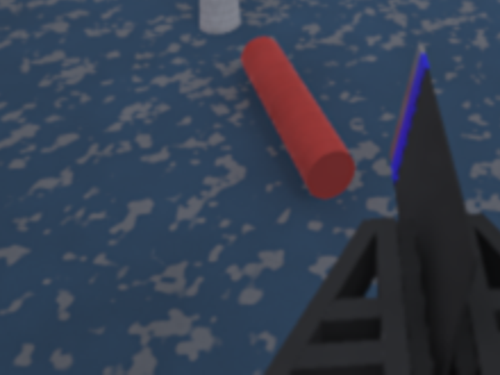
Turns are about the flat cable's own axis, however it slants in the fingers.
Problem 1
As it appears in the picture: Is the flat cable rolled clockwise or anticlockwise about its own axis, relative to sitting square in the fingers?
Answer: clockwise
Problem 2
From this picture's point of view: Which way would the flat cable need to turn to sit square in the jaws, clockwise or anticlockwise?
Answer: anticlockwise
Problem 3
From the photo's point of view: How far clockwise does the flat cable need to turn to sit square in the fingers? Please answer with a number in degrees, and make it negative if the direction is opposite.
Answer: -15
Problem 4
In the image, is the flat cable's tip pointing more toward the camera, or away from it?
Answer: away
